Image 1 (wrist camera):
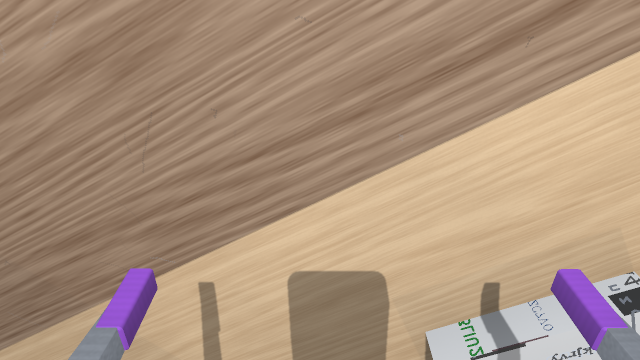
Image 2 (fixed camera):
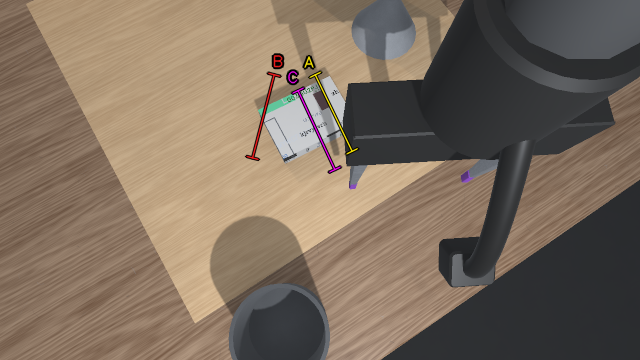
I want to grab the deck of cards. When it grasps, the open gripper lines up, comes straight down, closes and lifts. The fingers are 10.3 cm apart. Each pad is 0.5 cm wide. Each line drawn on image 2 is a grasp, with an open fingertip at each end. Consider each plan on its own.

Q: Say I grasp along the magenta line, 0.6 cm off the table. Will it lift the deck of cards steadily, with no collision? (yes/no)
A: yes

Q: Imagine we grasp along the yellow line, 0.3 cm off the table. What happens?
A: It's held firmly, and lifts cleanly.
